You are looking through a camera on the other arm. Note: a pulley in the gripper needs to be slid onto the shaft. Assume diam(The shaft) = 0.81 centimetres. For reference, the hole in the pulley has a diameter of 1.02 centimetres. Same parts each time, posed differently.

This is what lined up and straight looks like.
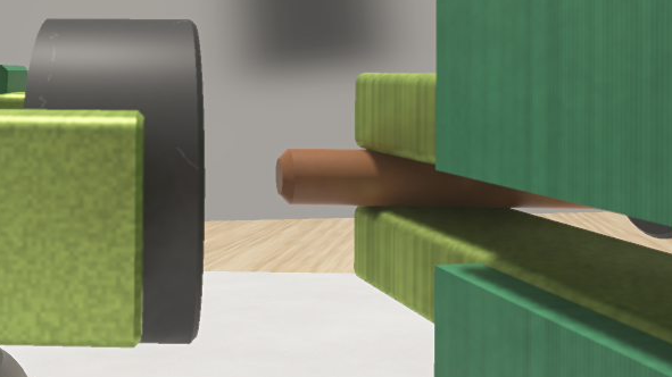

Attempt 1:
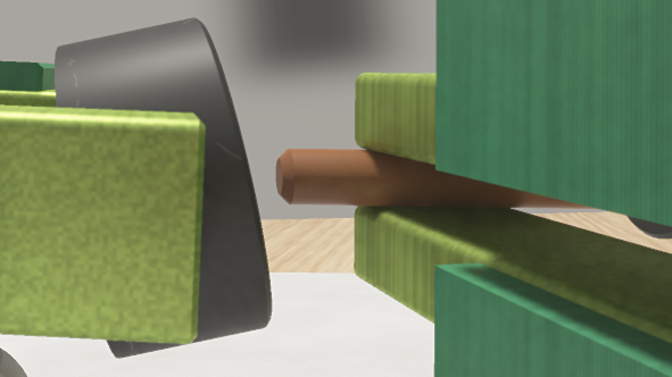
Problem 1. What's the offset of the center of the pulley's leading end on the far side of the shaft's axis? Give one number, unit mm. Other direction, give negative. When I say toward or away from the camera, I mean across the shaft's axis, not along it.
1.9
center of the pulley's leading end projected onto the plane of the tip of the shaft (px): (276, 166)

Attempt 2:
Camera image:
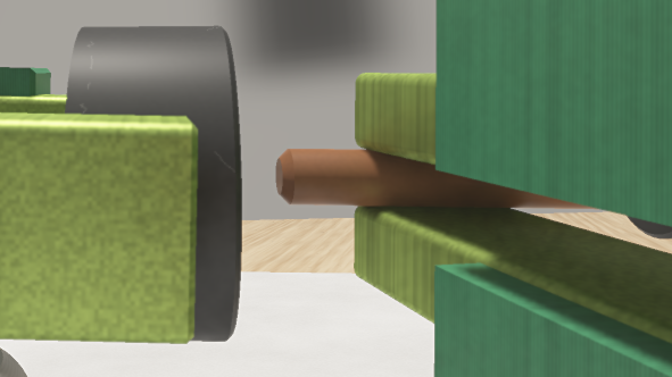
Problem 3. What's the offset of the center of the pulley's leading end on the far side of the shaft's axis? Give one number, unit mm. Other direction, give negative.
2.8
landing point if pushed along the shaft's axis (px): (275, 177)

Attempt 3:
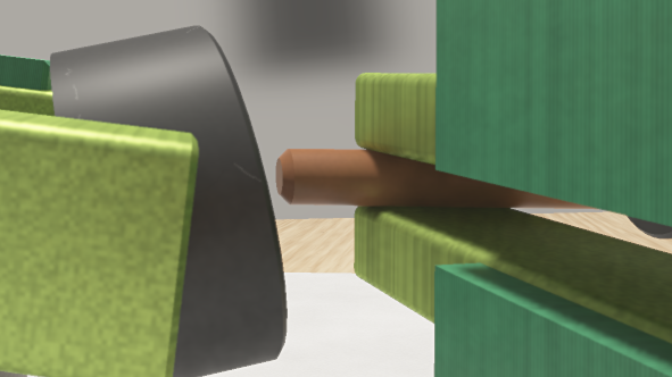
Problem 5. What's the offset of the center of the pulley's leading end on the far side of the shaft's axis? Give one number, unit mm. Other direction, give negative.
-3.9
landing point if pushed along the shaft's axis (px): (284, 184)

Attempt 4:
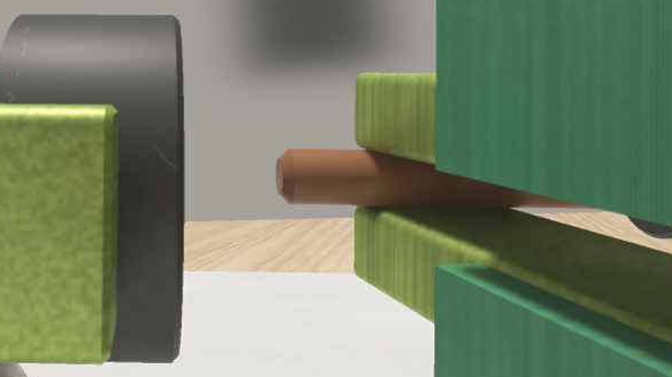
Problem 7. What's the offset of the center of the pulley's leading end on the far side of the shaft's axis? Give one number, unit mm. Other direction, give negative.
-5.8
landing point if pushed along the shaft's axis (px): (287, 182)

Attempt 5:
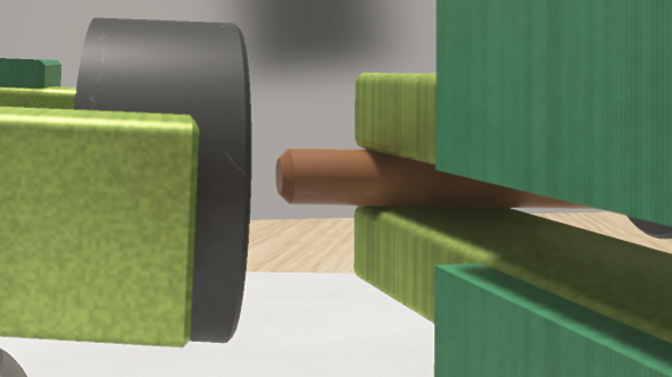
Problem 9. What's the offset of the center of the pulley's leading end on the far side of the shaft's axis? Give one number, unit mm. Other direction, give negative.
1.4
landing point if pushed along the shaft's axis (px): (277, 177)

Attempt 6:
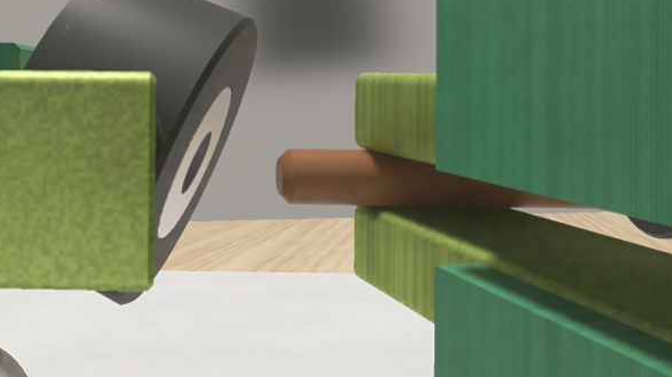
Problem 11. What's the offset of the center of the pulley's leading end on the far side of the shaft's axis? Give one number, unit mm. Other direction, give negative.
1.0
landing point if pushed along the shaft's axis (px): (277, 163)
